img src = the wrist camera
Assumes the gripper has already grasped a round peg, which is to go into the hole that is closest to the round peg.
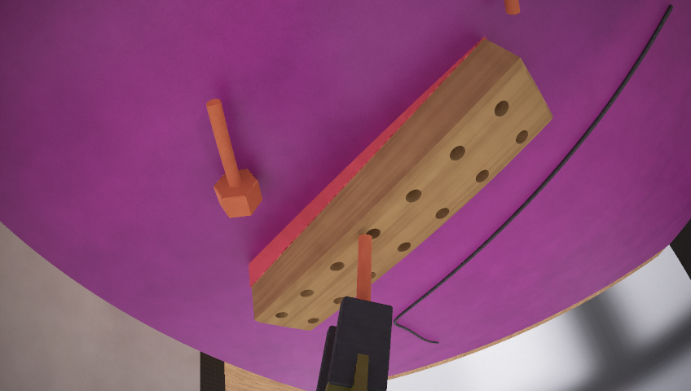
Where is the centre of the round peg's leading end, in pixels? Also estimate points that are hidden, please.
x=365, y=236
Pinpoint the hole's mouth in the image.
x=372, y=234
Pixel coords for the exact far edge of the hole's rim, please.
x=374, y=238
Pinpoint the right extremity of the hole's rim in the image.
x=380, y=231
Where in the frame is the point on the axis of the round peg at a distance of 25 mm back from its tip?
x=363, y=297
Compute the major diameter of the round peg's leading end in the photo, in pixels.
13 px
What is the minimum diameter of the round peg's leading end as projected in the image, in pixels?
5 px
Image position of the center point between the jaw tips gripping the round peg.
x=357, y=320
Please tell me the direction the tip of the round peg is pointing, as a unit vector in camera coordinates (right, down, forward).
[0.05, -0.86, 0.51]
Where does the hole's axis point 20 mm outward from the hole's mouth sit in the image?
x=388, y=273
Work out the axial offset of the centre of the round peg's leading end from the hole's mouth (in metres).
0.0011 m
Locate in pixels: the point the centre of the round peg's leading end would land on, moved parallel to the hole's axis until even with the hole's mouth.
x=364, y=234
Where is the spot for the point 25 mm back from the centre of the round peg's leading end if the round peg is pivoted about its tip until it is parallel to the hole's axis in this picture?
x=385, y=288
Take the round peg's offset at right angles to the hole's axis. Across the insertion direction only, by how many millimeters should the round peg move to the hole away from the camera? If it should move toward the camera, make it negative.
+1.9 mm
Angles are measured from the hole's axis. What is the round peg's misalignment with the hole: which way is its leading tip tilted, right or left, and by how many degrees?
Right, 20 degrees
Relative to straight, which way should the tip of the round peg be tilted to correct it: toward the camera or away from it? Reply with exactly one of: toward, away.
away
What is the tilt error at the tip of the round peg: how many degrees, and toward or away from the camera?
13° toward the camera
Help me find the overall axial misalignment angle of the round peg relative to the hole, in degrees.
24 deg
